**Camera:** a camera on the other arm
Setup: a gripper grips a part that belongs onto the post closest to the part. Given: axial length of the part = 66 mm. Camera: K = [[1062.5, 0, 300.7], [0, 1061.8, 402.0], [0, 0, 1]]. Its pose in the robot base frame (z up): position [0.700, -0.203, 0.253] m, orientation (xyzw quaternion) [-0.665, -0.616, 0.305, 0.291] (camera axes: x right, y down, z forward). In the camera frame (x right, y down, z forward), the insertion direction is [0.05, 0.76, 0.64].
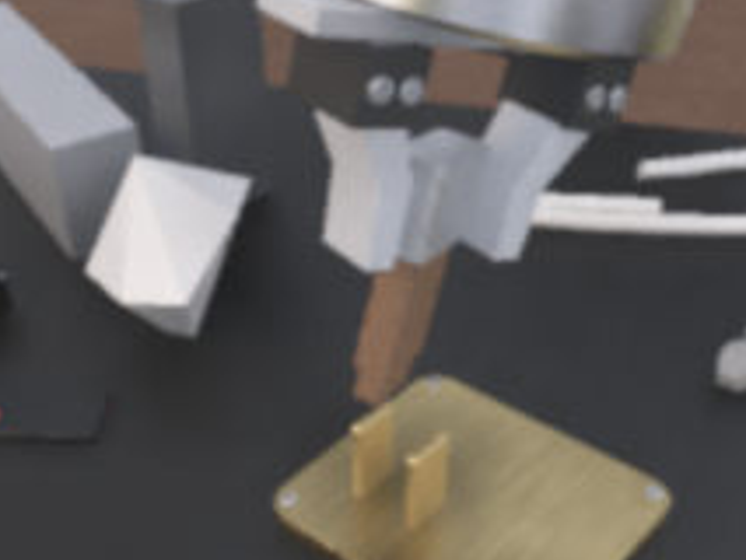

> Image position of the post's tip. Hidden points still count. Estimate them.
[372, 414]

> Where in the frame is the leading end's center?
[380, 388]

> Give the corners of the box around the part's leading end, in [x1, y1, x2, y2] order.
[352, 370, 406, 406]

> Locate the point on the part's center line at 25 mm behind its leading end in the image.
[402, 303]

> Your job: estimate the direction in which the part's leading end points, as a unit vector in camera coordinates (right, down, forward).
[-0.19, 0.85, 0.48]

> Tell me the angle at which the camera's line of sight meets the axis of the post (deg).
49.1

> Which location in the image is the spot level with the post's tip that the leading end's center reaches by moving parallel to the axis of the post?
[380, 419]

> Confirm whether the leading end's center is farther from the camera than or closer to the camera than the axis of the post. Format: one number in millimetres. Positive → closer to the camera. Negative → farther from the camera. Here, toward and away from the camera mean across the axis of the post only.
2.3

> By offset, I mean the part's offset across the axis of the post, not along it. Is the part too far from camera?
No

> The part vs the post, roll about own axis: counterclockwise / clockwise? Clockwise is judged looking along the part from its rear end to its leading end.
counterclockwise

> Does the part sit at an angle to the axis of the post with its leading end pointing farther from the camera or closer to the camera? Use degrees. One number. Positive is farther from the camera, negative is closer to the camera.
-11.4

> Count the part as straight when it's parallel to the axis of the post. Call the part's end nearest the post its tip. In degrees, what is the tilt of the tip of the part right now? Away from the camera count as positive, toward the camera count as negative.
-11.4°

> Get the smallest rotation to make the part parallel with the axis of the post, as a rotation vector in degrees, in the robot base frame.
[14, 10, 0]

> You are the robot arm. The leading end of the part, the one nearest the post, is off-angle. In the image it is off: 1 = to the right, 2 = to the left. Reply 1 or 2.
2

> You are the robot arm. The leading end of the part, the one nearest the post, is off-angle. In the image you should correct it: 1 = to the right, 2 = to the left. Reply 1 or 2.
1

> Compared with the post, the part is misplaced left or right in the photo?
Right

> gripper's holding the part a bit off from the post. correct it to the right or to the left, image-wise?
to the left

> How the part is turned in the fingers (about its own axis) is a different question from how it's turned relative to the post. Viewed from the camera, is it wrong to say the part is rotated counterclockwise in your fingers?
No

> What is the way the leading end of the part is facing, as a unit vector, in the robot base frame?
[0.17, -0.24, -0.96]

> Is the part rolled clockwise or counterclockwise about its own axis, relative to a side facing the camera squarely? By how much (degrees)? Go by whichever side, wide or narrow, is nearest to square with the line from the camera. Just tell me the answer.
17.2° clockwise

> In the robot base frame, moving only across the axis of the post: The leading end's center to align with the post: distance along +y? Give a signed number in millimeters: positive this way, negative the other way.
-1.8
